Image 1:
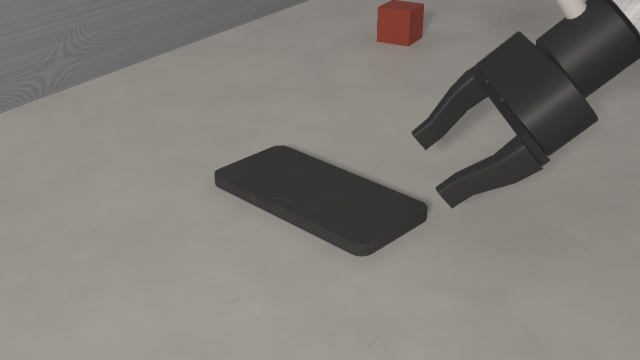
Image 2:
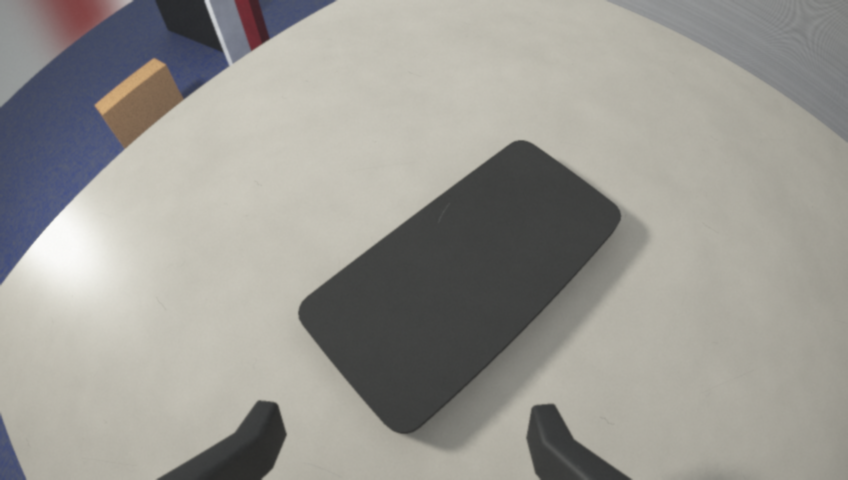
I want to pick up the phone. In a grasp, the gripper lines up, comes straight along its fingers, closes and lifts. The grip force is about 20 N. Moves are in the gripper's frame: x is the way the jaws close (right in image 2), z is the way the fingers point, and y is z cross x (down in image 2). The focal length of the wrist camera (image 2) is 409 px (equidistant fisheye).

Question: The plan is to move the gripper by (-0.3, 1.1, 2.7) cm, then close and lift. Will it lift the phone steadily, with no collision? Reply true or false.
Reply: false

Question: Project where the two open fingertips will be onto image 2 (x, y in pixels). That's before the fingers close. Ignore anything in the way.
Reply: (300, 395) and (503, 397)
